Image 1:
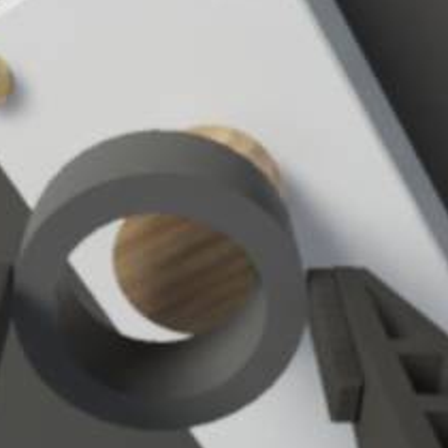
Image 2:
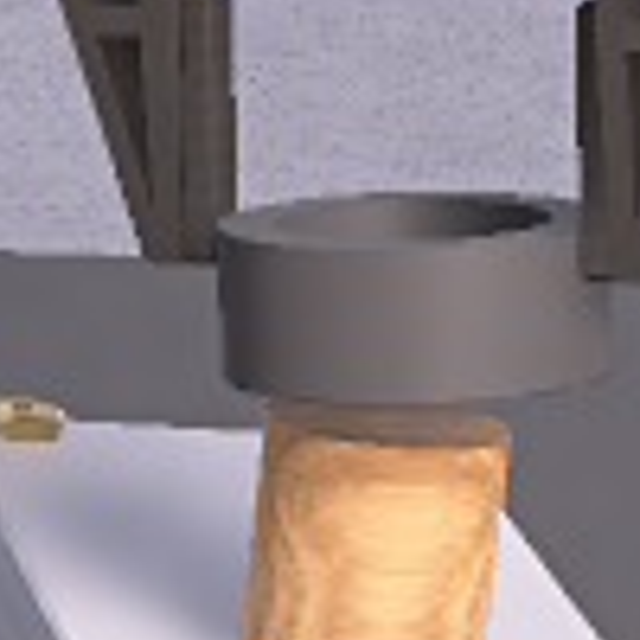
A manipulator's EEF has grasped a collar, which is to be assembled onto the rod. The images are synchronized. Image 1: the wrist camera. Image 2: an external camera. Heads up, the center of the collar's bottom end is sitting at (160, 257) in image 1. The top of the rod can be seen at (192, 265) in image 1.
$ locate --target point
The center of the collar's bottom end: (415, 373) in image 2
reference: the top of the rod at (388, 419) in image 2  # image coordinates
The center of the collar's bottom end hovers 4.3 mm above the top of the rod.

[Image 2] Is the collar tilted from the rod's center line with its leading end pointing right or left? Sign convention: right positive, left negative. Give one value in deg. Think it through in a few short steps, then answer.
Leading end at (415, 373)
10 mm back along its center line: (412, 230)
If it were straight, that would be at (432, 233)
The difference has a component of 20.0 px left
At about 14.52 px/mm, that's 20.0 / 14.52 = 1.4 mm
Its tail end leans asin(1.4 / 10) = 8° that way, so its leading end points right
=> 8
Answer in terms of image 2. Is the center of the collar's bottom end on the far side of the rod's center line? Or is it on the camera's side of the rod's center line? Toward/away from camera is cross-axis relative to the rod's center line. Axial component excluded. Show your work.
Image 2: leading end at (415, 373), rod at (388, 419)
Image 1: leading end at (160, 257), rod at (192, 265)
Let g be the gap along the axis, d the offset away from image 2's camera, and s the offset to the right in image 2
s ≈ 1.5 mm
In image 2 it looks 3.4 mm out along the axis: 0.97 g + 0.23 d = 3.4
In image 1 it looks 0.1 mm out along the axis: 0.47 g + 0.73 d + 0.49 s = 0.1
Solving: g = 4.4 mm, d = -3.7 mm
=> Camera's side
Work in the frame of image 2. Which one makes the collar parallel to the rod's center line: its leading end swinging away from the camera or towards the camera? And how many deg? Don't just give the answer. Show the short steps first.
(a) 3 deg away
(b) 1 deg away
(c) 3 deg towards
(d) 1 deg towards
Leading end at (415, 373)
10 mm back along its center line: (412, 230)
If it were straight, that would be at (432, 233)
The difference has a component of 1.6 px away from the camera
At about 2.99 px/mm, that's 1.6 / 2.99 = 0.5 mm
Its tail end leans asin(0.5 / 10) = 3° that way, so its leading end points towards the camera
=> a
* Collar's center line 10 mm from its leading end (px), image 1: (160, 307)
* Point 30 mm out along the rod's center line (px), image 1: (144, 437)
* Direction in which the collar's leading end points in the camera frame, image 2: [0.03, 0.98, 0.21]
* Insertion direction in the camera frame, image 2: [-0.11, 0.96, 0.27]
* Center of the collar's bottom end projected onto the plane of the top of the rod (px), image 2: (408, 434)
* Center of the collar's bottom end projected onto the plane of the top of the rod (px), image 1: (167, 238)
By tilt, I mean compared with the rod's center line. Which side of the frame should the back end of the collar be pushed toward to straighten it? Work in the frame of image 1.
Left
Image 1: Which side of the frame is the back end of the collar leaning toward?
Right
